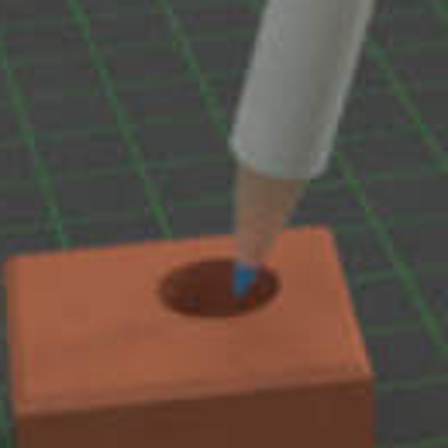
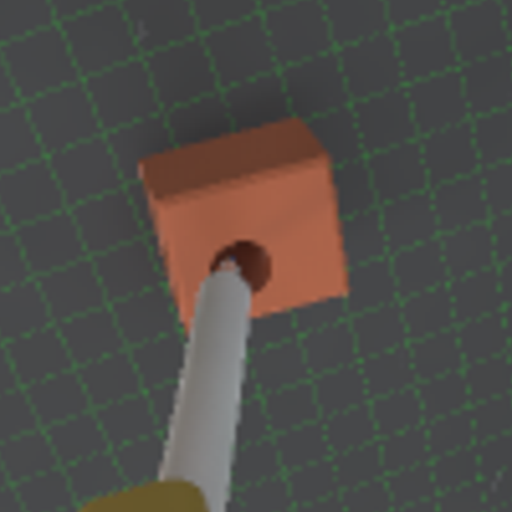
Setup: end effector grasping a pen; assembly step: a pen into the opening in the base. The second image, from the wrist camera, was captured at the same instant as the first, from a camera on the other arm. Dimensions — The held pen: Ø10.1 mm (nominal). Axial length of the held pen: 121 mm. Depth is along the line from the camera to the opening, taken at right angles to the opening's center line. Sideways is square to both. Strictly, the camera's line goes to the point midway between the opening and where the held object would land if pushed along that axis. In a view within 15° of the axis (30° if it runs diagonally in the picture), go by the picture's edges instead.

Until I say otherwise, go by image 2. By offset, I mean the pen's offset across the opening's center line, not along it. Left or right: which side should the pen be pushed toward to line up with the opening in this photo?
right
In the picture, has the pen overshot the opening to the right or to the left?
It has overshot to the left.
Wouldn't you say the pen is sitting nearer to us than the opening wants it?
Yes
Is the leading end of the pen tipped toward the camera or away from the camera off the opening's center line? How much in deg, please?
away, 12°
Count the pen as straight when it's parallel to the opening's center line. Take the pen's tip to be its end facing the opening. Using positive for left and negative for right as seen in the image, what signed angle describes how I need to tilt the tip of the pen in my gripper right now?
13°
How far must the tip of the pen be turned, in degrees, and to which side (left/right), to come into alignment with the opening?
13 degrees, left
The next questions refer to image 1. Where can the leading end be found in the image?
(239, 293)
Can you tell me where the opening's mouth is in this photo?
(218, 287)
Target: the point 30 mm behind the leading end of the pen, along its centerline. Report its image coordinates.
(303, 60)
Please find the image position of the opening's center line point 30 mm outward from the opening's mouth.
(200, 34)
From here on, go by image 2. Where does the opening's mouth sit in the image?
(241, 270)
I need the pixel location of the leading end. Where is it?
(230, 257)
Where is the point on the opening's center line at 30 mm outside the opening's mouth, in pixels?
(278, 348)
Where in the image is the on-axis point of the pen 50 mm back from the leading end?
(212, 374)
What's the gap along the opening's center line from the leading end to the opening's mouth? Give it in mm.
1.5 mm
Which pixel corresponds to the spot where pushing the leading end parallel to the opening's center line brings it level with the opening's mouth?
(228, 254)
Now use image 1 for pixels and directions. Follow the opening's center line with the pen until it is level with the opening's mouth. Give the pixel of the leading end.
(240, 306)
